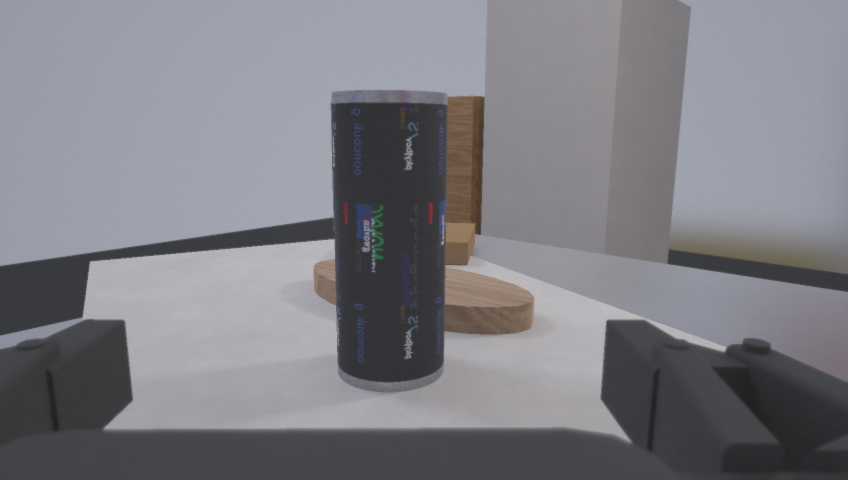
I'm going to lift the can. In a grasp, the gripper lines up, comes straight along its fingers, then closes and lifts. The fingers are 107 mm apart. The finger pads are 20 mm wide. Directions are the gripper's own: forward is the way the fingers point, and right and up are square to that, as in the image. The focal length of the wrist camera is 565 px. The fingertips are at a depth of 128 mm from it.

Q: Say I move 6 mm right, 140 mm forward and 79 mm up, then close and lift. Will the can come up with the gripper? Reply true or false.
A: false

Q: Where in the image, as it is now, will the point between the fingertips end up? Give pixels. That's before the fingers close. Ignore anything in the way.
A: (403, 65)

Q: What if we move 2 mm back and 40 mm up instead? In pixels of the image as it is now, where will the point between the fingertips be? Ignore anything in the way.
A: (365, 183)

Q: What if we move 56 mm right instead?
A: (613, 360)

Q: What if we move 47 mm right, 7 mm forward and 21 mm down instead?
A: (563, 428)
